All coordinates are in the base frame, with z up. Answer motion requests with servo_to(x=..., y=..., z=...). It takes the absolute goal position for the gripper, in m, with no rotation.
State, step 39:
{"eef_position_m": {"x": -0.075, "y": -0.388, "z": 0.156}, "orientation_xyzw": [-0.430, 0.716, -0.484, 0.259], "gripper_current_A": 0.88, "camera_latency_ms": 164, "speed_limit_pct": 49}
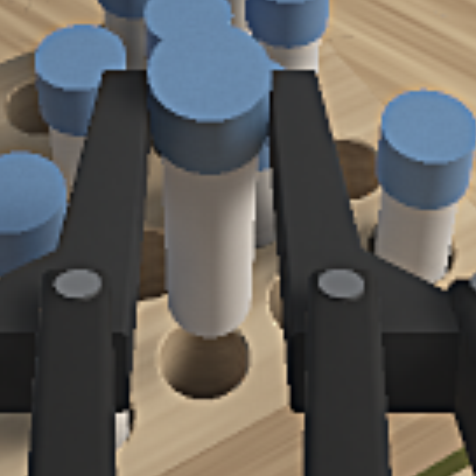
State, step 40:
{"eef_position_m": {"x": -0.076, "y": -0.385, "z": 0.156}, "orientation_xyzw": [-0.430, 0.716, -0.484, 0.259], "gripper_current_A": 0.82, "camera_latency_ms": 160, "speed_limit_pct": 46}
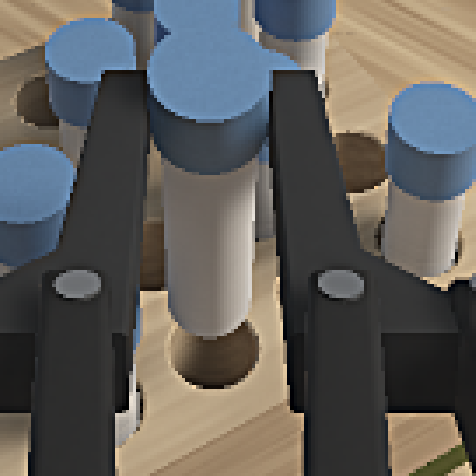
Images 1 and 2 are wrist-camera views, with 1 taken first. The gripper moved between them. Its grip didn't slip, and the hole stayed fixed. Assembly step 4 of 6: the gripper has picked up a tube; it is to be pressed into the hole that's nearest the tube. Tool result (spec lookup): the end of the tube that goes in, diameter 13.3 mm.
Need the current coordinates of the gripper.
{"x": -0.076, "y": -0.385, "z": 0.156}

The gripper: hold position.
servo_to(x=-0.076, y=-0.385, z=0.156)

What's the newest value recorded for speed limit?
46%

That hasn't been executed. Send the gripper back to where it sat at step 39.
servo_to(x=-0.075, y=-0.388, z=0.156)
